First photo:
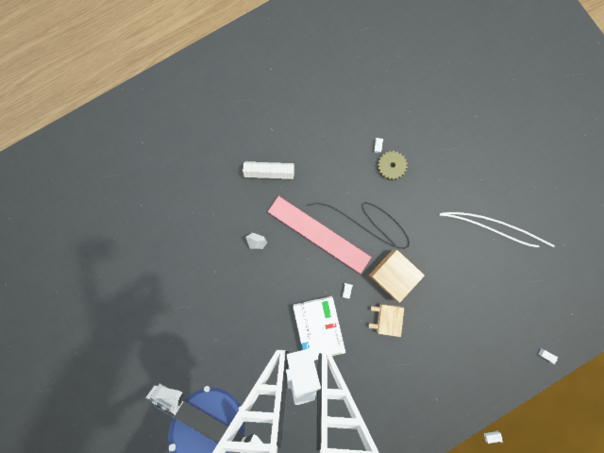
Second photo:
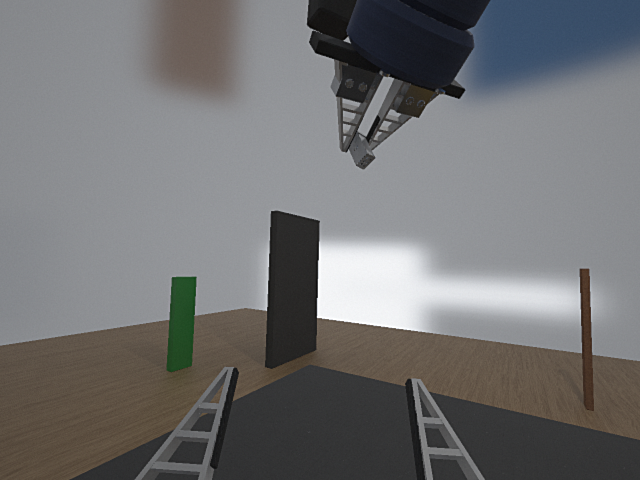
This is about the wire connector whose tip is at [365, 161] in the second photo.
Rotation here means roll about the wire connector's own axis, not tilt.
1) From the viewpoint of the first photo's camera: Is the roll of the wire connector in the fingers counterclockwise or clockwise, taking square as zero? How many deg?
17.1 degrees counterclockwise
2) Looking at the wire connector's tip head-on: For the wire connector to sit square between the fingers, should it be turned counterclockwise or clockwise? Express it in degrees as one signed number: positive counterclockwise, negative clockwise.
17.1
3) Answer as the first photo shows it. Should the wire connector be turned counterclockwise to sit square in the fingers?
No
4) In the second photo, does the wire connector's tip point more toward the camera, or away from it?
Toward
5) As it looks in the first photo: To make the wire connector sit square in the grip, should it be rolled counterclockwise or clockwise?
Clockwise
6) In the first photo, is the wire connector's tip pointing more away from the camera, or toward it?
Away
